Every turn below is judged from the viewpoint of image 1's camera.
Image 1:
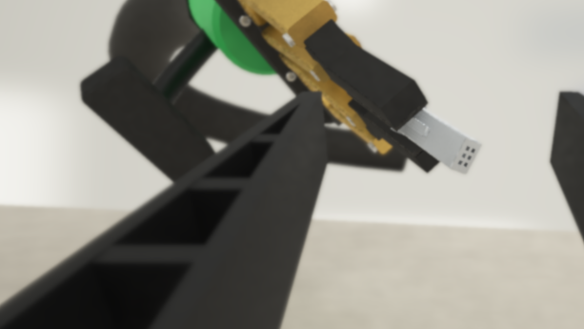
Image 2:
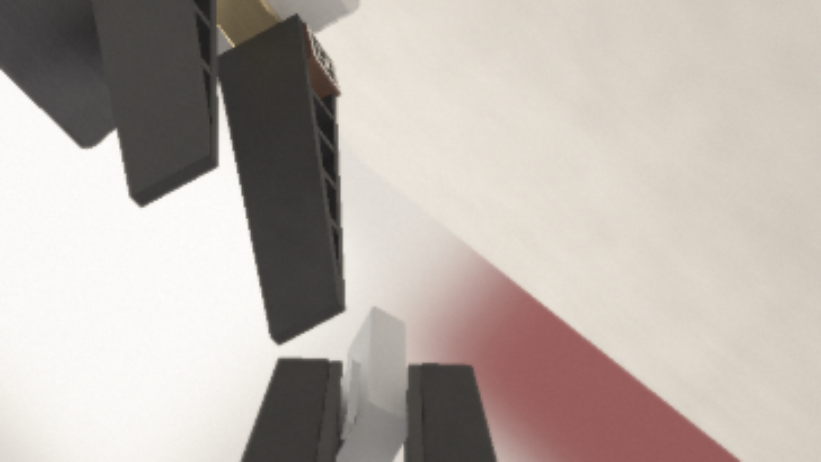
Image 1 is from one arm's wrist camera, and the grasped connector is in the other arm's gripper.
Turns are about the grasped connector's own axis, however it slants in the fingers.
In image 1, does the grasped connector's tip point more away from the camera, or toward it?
Toward

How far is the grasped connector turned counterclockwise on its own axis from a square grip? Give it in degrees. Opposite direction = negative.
27

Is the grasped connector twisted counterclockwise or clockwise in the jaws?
Counterclockwise
